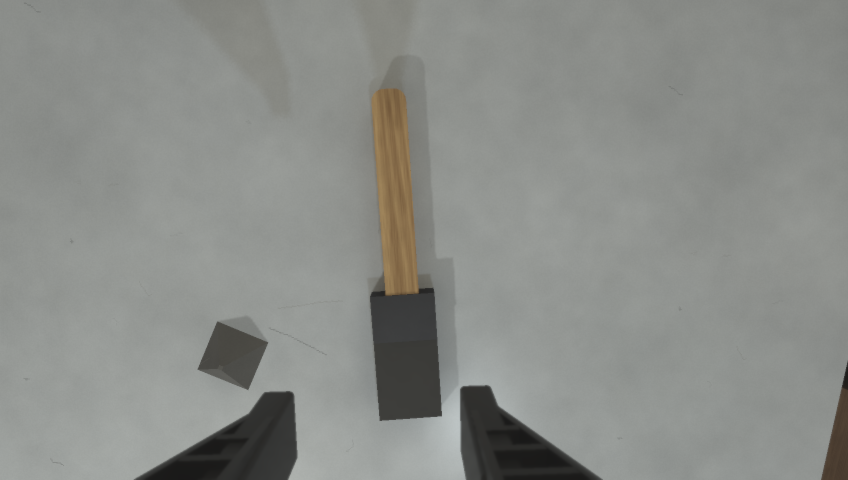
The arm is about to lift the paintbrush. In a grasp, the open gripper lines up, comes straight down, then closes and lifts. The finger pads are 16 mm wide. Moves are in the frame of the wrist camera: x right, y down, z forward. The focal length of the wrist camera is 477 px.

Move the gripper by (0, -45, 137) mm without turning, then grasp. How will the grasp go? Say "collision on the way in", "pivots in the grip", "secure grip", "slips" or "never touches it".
secure grip

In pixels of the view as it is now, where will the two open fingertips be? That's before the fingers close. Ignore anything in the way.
(363, 244) and (440, 242)

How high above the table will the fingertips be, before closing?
9 mm
